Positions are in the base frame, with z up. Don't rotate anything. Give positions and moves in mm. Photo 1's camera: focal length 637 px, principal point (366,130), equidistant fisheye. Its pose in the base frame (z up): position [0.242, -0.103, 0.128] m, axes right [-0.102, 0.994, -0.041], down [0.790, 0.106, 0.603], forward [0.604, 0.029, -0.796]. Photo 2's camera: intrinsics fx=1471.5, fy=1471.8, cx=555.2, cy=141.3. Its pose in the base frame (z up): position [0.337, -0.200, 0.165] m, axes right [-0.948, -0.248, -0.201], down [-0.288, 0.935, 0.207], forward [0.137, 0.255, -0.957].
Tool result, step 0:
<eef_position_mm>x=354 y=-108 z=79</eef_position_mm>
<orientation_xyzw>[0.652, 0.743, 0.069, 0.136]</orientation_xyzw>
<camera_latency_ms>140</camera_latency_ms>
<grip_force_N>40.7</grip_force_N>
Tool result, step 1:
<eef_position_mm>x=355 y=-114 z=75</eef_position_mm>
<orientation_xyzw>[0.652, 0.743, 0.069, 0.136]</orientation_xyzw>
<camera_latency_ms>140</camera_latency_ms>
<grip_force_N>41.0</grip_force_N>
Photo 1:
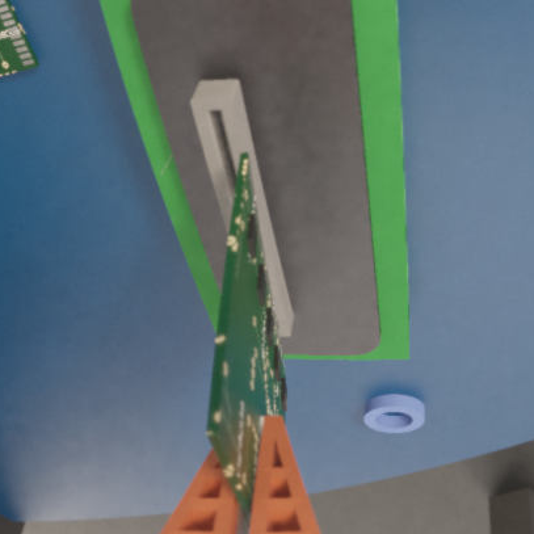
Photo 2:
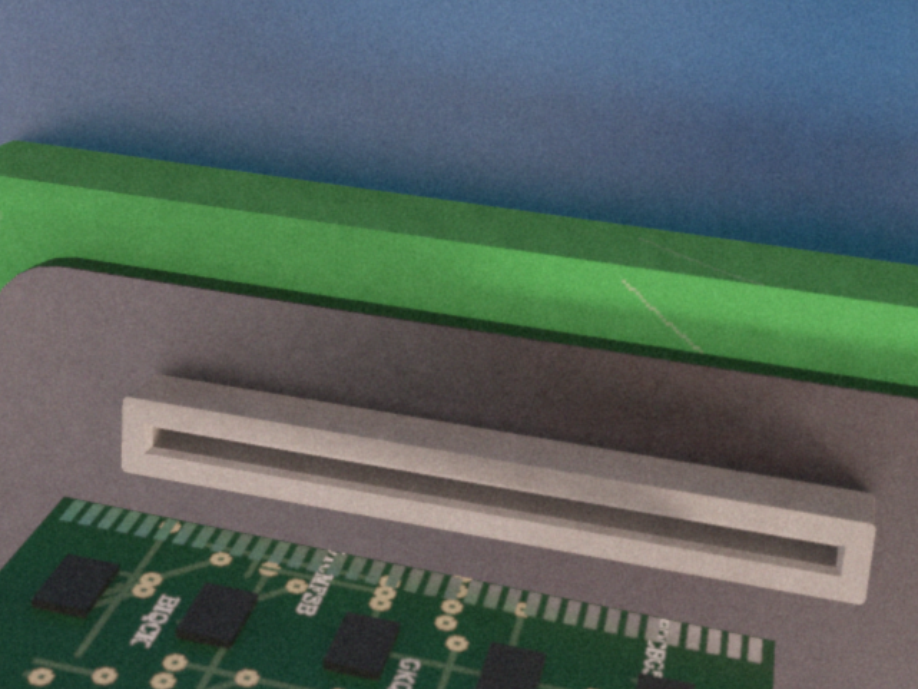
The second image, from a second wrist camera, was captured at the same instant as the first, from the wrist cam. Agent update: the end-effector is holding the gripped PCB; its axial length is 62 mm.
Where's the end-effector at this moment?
x=355 y=-114 z=75
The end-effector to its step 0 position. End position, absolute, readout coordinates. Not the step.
x=354 y=-108 z=79
